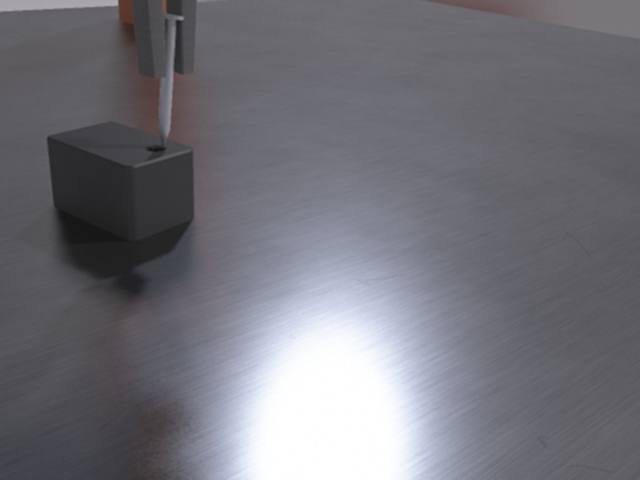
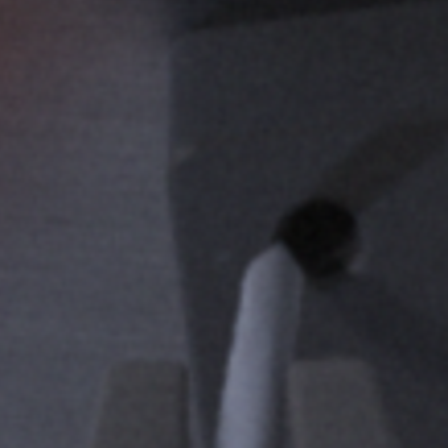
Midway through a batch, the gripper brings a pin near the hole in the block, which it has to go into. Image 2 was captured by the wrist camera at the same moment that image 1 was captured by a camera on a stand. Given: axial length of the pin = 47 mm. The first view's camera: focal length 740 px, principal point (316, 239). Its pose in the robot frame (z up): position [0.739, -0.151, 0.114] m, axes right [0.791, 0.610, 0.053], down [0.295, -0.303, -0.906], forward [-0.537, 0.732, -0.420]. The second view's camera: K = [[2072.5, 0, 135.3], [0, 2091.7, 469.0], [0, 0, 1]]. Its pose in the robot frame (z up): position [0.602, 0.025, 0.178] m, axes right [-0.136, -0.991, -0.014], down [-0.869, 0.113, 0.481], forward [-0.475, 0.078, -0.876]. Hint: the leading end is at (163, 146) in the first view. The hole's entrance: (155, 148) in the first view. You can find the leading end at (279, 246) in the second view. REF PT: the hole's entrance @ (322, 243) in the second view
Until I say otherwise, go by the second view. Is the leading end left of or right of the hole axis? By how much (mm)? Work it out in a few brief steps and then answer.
Leading end at (279, 246), hole at (322, 243)
Gap along the axis ≈ 0.2 mm
Pushed straight in, it lands at (279, 245)
Its miss has a component of 42.1 px left
Scale that way ≈ 12.9 px/mm
Offset = 42.1 / 12.9 = 3.3 mm
Final answer: 3.3 mm left

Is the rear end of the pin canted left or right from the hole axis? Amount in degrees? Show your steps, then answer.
Leading end at (279, 246)
30 mm back along its center line: (250, 428)
If it were straight, that would be at (301, 426)
The difference has a component of 50.5 px left
At about 15.37 px/mm, that's 50.5 / 15.37 = 3.3 mm
Its rear end leans asin(3.3 / 30) = 6° that way, so its leading end points right
Final answer: 6° left

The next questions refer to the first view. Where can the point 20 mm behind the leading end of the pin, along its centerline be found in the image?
(166, 91)

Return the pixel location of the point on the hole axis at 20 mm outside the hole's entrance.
(153, 94)

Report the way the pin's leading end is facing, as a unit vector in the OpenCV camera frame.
[-0.13, 0.93, 0.34]

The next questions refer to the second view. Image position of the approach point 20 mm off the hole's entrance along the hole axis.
(340, 356)

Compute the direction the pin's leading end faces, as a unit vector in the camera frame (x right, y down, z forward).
[0.12, -0.48, 0.87]

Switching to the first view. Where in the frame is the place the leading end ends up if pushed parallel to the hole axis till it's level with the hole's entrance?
(163, 146)

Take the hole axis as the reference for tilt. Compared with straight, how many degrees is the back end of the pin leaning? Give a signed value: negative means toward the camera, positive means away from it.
+4°
